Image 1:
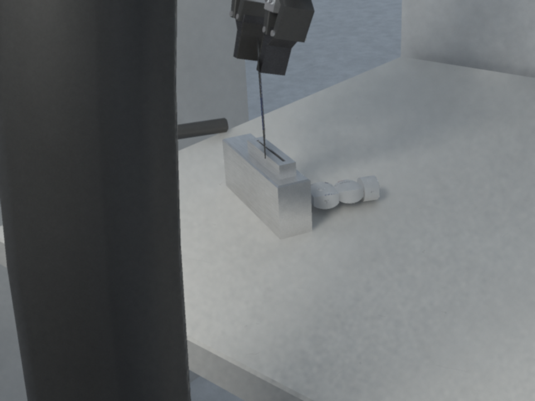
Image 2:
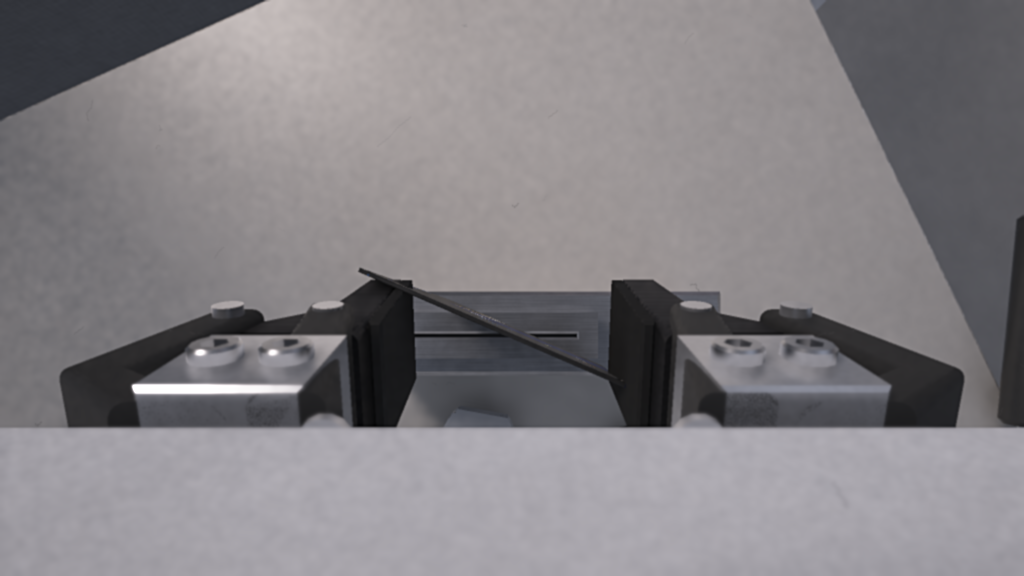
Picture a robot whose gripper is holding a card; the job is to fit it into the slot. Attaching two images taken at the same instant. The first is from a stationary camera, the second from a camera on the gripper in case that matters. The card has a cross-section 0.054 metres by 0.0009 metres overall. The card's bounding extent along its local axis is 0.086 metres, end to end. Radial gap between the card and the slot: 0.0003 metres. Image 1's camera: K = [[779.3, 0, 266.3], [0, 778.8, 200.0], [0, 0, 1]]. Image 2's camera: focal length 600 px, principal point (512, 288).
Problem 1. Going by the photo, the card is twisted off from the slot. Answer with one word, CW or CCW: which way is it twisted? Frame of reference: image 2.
CW
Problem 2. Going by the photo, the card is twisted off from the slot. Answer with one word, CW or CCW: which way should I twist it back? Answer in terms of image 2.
CCW
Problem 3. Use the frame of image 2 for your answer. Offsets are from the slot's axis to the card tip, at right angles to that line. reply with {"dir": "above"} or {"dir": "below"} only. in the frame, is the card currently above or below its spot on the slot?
{"dir": "above"}
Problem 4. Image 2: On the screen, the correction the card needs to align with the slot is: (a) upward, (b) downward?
(b) downward
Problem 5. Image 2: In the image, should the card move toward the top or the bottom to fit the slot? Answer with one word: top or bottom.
bottom
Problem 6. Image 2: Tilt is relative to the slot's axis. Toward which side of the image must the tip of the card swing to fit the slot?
Left
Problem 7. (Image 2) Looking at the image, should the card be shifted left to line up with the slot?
Yes
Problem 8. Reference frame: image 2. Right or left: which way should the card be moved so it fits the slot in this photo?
left
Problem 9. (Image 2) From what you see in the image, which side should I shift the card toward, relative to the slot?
The left
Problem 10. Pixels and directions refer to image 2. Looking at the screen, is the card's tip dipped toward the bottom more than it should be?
Yes
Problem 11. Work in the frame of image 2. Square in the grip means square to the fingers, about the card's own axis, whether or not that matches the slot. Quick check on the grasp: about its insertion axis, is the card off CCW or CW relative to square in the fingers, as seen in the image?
CW
